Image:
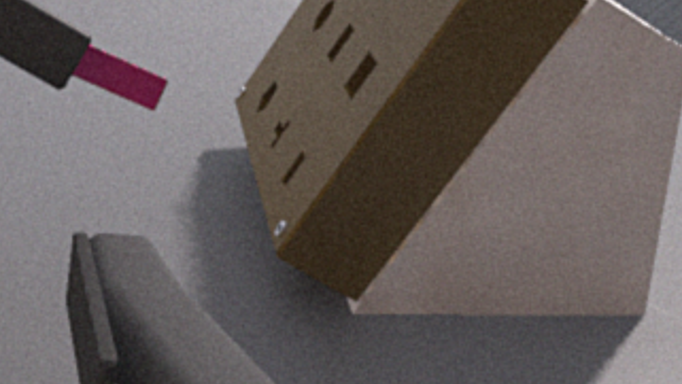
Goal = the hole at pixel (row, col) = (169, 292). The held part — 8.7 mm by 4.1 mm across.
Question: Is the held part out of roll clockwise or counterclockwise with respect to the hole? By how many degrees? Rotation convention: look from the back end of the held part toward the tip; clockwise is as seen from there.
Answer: Hard to tell from this view: probably between 11° counterclockwise and 40° counterclockwise. A closer look or another angle would help.

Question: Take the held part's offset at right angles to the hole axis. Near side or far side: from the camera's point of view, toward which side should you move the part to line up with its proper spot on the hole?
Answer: Far side

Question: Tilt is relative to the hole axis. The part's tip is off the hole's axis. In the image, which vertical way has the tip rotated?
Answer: Up

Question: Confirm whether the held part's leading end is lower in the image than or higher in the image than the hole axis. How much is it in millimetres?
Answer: 0.5 mm lower
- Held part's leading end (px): [160, 95]
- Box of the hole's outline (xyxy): [281, 151, 304, 187]
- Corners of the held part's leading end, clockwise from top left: [165, 80], [168, 82], [155, 109], [152, 108]
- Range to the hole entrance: 33.6 cm
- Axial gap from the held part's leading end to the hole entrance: 45.1 mm
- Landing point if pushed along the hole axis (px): [308, 180]
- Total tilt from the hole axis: 7°
